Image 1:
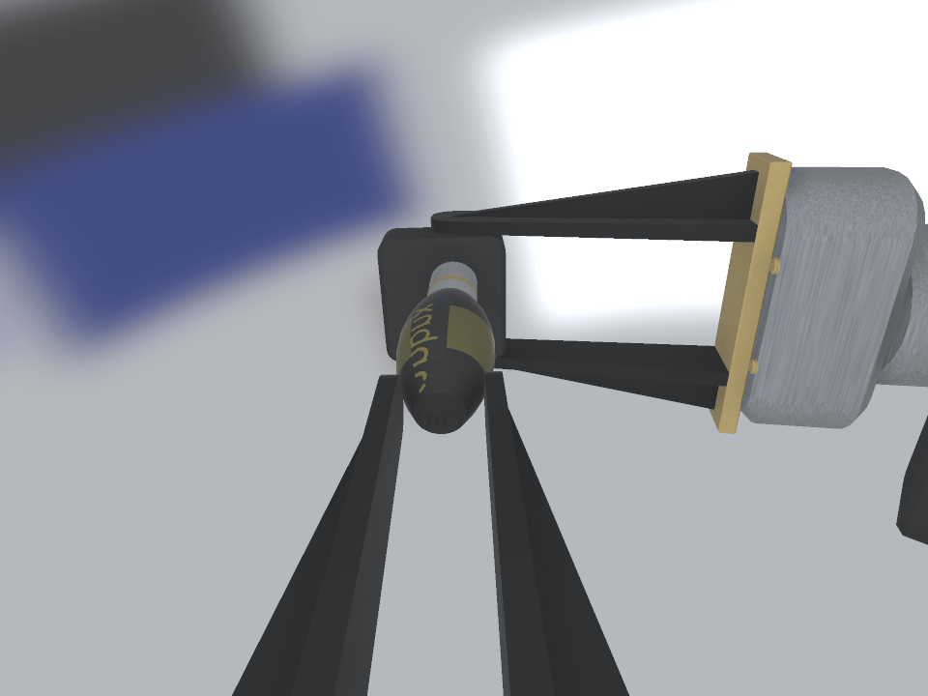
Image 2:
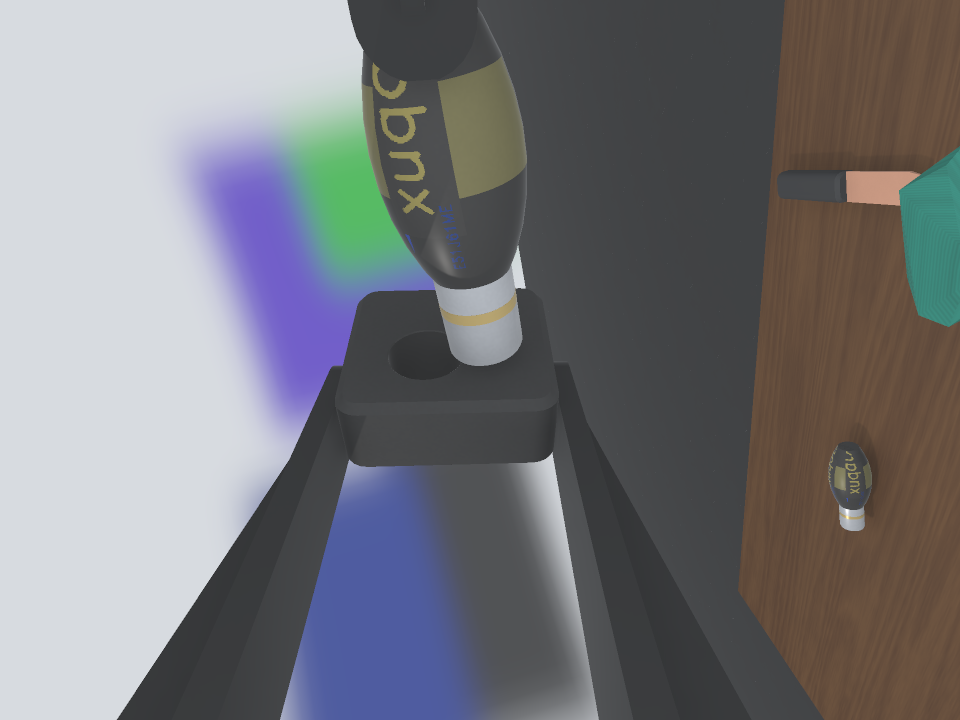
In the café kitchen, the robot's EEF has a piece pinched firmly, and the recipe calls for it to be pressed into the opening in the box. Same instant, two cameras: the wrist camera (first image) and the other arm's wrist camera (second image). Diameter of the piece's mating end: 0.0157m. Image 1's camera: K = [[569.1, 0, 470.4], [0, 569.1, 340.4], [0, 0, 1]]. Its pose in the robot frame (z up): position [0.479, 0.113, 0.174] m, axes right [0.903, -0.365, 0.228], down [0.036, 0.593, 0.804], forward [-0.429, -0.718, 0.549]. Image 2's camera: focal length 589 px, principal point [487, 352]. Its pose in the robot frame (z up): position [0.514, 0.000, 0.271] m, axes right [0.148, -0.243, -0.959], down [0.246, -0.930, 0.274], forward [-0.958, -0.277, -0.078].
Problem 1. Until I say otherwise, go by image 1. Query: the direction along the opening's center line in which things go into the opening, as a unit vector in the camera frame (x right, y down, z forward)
[-0.02, -0.42, 0.91]
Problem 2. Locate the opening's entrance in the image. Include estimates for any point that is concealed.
[458, 316]
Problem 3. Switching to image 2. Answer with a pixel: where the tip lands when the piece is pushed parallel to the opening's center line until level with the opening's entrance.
[486, 348]
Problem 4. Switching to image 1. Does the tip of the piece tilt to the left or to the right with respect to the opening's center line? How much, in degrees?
2.1° right
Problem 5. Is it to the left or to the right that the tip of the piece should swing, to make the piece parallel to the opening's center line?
left
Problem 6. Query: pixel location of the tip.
[453, 282]
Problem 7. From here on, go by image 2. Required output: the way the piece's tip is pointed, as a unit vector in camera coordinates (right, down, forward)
[0.16, 0.79, 0.60]
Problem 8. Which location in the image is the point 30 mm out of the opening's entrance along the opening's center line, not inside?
[414, 226]
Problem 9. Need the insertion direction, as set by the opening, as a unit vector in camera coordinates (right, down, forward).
[0.00, 0.77, 0.64]
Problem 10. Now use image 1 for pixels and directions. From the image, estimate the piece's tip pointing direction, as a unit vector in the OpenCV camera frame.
[0.02, -0.55, 0.83]
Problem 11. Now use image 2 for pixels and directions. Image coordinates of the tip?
[486, 343]
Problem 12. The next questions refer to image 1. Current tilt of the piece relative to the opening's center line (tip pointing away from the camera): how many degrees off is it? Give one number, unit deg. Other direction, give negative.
-8.9
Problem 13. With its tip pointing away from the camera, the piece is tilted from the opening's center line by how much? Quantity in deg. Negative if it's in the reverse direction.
-8.9
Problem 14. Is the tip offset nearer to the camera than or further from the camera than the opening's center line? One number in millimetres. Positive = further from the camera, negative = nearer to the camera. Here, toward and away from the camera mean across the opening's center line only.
-12.9
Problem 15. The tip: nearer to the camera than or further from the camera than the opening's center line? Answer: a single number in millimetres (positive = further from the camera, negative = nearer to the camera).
-12.9
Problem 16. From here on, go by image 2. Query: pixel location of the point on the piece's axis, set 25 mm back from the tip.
[465, 238]
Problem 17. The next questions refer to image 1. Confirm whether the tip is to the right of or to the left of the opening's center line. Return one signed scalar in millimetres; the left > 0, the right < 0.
1.9
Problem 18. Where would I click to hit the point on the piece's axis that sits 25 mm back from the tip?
[449, 321]
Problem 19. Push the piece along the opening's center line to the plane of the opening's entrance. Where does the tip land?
[453, 280]
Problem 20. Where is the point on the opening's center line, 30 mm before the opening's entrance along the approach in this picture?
[458, 354]
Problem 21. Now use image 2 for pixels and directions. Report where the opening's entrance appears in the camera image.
[426, 353]
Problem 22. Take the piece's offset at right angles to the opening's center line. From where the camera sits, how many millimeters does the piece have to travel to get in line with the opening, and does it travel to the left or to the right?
13.0 mm, to the left
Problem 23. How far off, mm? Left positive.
-13.0 mm
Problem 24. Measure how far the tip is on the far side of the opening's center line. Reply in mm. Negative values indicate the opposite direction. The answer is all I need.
0.6
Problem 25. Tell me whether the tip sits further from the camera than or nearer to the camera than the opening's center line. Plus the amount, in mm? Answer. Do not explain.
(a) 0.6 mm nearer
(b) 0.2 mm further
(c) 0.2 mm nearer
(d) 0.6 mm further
d
